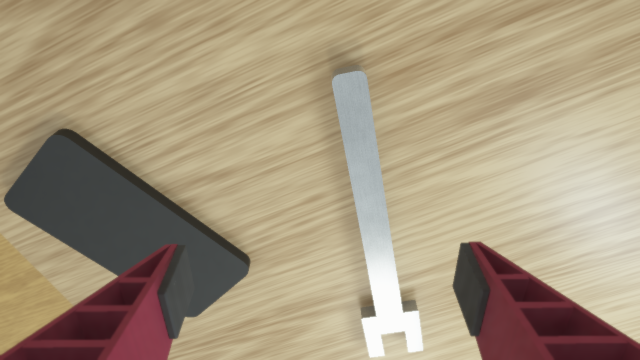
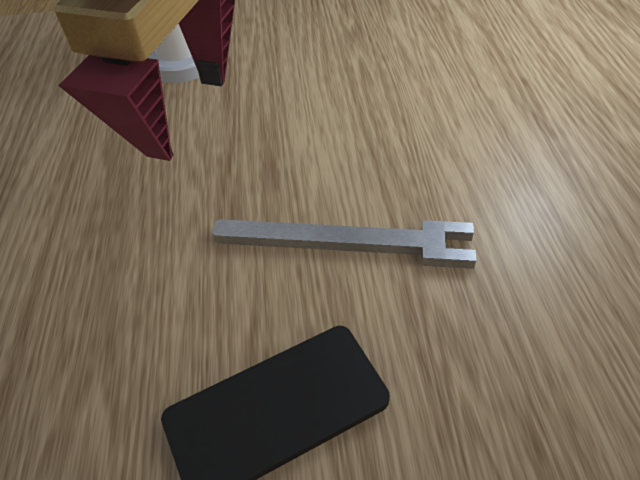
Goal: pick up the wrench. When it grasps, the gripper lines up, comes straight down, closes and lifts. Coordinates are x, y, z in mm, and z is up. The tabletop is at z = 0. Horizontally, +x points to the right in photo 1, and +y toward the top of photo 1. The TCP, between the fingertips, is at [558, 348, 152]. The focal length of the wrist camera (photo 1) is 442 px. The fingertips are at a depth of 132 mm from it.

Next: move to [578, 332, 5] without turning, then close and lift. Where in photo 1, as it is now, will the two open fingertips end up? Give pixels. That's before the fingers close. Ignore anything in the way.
[289, 122] and [420, 121]

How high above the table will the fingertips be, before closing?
5 mm

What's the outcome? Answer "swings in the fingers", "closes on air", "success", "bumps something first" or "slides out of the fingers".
swings in the fingers

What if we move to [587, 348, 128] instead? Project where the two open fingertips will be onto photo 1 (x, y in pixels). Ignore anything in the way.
[294, 219] and [523, 217]

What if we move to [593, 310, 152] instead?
[310, 350] and [542, 348]
